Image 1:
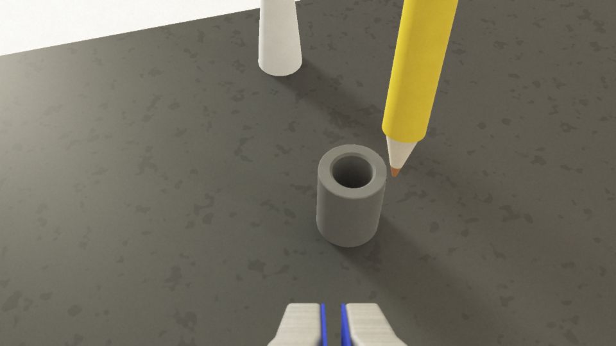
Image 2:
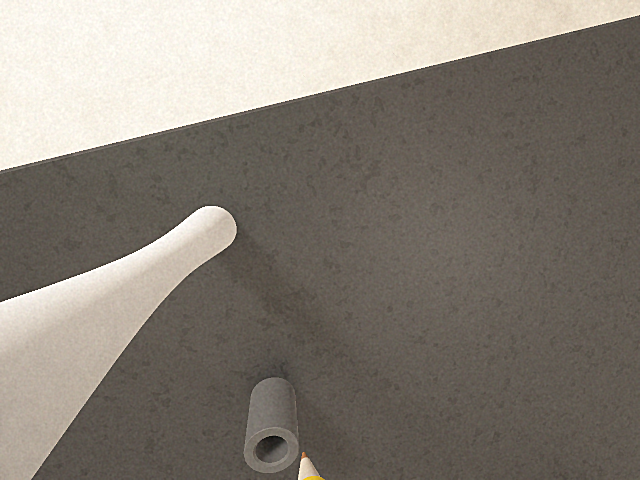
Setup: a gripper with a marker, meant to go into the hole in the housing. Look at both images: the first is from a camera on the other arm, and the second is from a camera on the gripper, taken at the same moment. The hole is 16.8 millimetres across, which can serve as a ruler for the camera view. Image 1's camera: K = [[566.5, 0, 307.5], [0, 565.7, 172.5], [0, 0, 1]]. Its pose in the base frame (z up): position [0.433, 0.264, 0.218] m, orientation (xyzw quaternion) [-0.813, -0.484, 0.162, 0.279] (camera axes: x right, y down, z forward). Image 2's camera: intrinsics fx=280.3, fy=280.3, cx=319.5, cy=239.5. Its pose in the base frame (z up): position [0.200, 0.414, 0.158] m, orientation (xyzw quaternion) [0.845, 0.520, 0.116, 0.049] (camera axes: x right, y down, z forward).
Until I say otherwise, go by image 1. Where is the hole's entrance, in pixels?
(352,170)

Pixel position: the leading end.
(394,175)

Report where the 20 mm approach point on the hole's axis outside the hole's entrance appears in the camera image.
(356,137)

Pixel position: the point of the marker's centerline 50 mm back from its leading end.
(416,67)

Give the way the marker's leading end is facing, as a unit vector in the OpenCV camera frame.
[-0.05, 0.74, 0.67]

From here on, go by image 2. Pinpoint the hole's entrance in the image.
(271,451)

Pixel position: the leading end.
(303,453)

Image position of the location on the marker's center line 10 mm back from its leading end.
(306,469)

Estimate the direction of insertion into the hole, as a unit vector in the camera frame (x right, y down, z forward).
[-0.14, -0.20, 0.97]

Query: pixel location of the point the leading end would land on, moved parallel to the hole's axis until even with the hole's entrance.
(303,452)

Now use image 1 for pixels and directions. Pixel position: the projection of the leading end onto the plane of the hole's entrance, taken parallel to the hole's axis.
(393,175)

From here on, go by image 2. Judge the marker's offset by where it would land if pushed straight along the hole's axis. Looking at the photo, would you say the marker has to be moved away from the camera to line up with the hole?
No

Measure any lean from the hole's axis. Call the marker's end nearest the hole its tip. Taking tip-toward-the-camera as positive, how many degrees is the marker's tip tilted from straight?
-10 degrees

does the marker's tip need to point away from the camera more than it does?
no

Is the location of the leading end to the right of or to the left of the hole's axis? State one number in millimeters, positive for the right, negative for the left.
16

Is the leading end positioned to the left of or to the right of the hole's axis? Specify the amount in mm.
right, 16 mm

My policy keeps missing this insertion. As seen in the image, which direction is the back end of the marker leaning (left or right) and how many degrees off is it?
Right, 3 degrees
